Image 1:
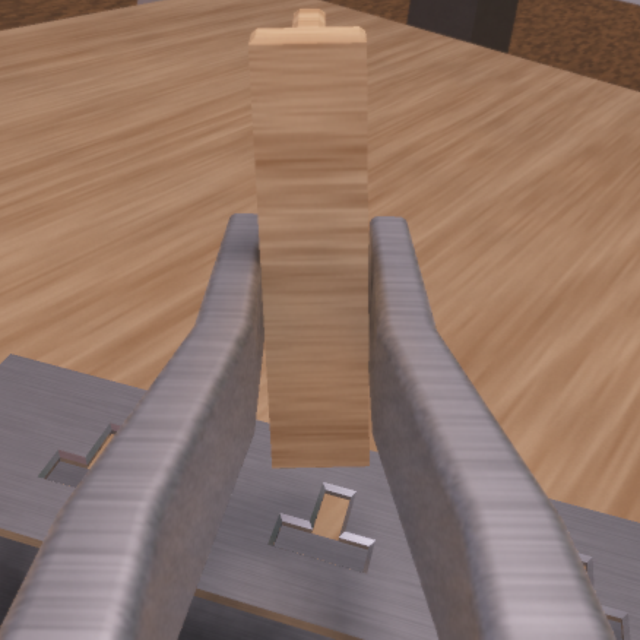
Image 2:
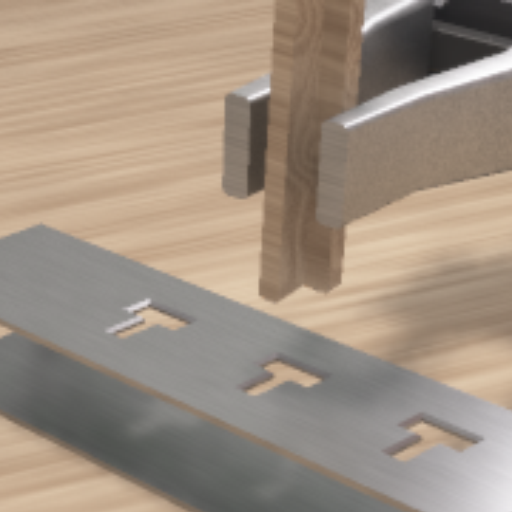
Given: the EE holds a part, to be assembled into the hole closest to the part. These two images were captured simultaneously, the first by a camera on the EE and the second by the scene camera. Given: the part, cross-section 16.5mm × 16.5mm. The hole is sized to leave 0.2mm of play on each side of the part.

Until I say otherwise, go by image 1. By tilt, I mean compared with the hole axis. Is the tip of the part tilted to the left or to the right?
The tip is tilted to the right.
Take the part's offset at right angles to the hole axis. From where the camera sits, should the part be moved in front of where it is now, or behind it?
behind
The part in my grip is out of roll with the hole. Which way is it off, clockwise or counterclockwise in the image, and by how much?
Counterclockwise, by 14°.
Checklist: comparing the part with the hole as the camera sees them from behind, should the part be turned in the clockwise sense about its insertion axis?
Yes
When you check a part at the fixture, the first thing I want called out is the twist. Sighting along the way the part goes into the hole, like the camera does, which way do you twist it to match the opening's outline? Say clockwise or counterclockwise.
clockwise
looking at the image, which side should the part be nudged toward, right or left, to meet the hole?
right
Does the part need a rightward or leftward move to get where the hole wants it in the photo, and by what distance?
Rightward, 3.8 mm
